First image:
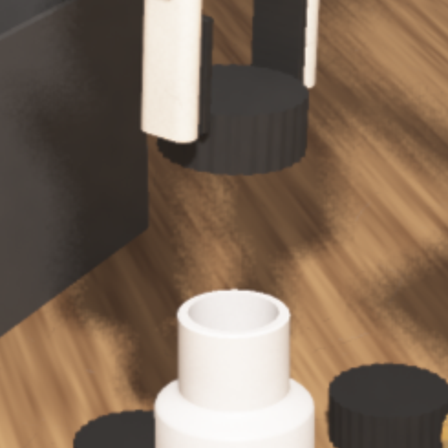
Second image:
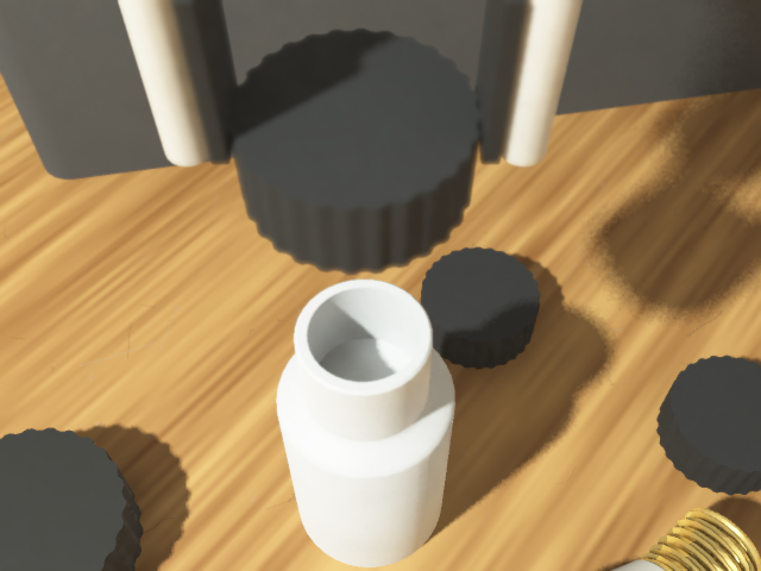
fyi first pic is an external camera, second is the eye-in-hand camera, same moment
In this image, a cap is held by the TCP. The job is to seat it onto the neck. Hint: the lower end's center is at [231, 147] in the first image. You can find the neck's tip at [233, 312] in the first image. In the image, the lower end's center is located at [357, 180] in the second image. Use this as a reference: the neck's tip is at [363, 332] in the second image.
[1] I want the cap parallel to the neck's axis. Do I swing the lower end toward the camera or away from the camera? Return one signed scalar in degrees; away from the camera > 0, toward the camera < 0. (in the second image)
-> -3

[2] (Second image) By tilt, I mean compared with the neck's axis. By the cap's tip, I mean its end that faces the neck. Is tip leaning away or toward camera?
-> away
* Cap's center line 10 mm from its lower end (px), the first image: [233, 98]
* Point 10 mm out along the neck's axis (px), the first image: [233, 264]
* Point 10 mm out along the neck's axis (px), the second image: [361, 295]
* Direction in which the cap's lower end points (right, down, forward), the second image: [0.00, 0.56, 0.83]
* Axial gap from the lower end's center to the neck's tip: 34.1 mm
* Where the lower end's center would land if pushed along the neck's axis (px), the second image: [363, 332]
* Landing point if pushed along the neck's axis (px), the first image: [233, 311]
